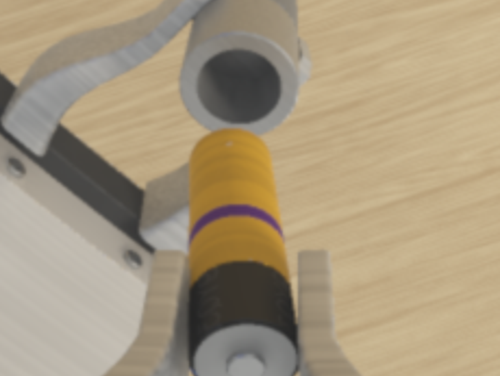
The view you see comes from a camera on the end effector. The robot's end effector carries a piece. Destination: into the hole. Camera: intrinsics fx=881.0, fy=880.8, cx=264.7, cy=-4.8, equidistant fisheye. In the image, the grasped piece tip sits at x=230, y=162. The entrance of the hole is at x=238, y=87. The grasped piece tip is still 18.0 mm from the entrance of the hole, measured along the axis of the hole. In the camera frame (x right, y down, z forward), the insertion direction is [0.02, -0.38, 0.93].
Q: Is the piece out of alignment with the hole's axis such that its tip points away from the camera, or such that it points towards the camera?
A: away

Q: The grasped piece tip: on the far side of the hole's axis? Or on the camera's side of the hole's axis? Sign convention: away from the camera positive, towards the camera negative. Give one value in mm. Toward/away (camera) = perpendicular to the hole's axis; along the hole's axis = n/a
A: 5.2

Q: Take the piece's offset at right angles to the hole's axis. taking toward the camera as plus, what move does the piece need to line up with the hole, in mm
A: +5.2 mm

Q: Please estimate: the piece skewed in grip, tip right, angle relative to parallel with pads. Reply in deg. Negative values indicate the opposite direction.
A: -5

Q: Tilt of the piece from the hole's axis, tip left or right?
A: left

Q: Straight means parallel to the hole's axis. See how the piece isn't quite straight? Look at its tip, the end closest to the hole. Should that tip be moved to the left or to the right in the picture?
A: Right
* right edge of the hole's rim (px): x=281, y=91
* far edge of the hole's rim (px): x=235, y=124
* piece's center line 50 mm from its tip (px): x=245, y=362
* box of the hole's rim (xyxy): [196, 49, 281, 124]
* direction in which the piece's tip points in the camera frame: [-0.07, -0.34, 0.94]
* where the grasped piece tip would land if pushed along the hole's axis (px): x=235, y=111
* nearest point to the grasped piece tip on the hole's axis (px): x=233, y=137
